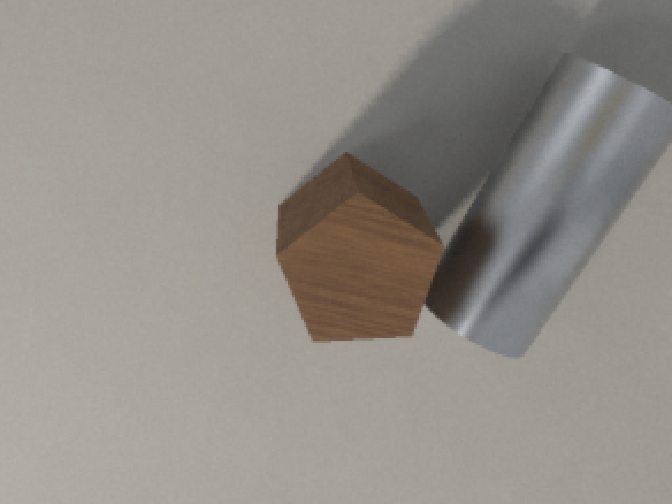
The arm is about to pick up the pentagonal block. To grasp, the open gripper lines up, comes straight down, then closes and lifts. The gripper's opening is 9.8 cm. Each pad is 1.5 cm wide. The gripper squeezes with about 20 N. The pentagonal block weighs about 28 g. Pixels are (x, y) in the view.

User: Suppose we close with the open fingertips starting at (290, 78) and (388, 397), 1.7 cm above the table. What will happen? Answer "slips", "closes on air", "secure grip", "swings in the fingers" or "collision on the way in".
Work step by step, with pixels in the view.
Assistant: Way in: clear.
The fingers overlap it by 2.5 cm from their tips.
Width at the pads: 3.8 cm
Once gripped, the pads press on it about 20° from head-on.
Weight: about 28 g
Center of mass: (353, 246), 0.3 cm horizontally from the middle of where it's gripped
The pads can hold that.
Answer: secure grip
